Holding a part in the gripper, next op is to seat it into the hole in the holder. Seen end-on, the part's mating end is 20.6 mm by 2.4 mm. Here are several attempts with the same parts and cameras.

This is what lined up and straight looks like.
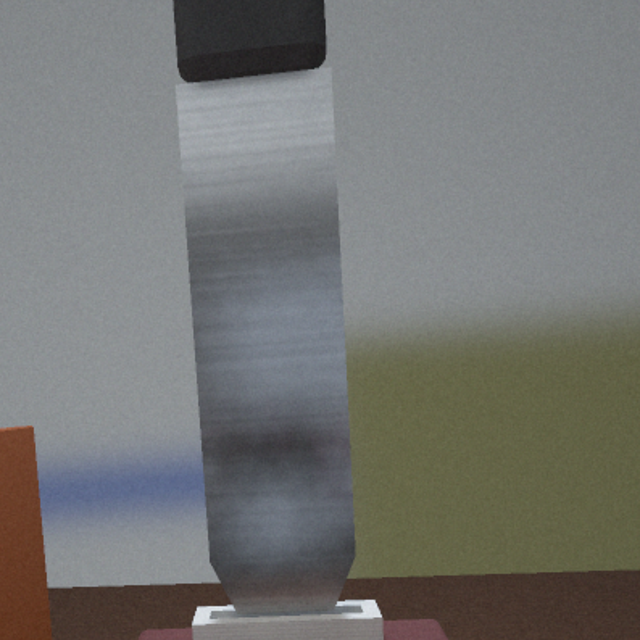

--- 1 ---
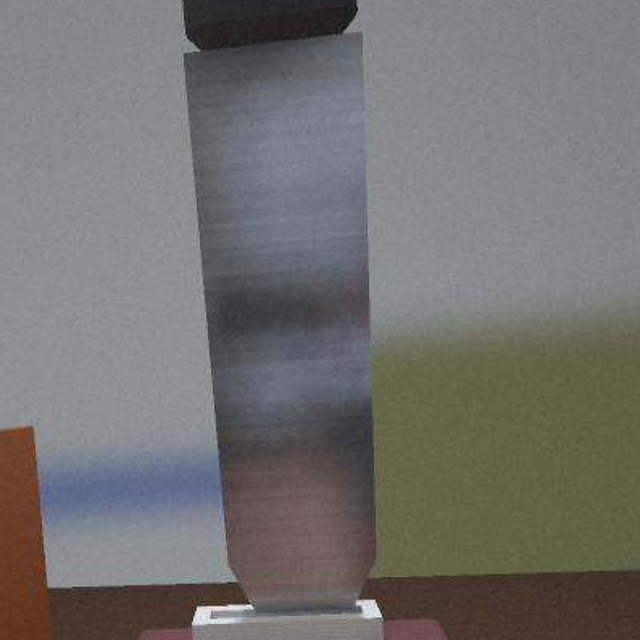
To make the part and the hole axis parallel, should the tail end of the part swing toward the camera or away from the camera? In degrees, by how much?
Away, 10.4 degrees
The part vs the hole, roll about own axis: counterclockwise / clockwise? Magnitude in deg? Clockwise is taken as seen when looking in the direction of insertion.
0.0 degrees

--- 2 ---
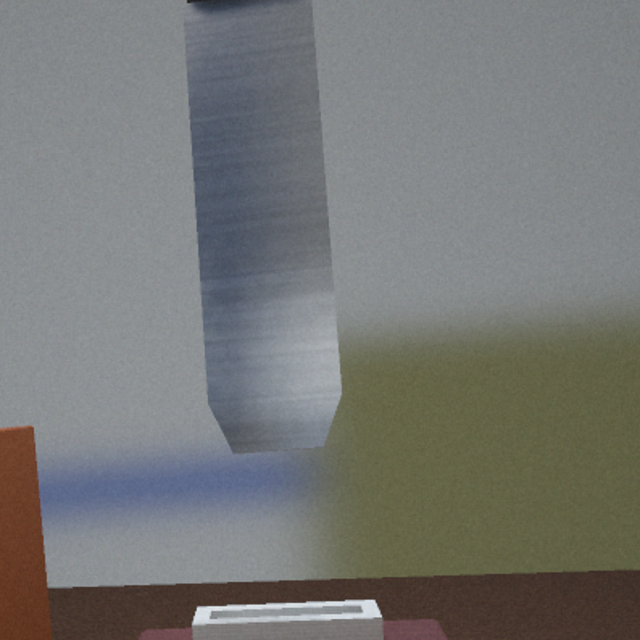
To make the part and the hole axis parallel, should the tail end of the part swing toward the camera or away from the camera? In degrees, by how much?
Toward, 10.4 degrees
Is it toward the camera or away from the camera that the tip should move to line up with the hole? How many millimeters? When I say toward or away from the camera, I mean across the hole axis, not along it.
Toward, 10.7 mm
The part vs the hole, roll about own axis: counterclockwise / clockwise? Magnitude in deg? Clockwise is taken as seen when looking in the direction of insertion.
Clockwise, 1.9 degrees
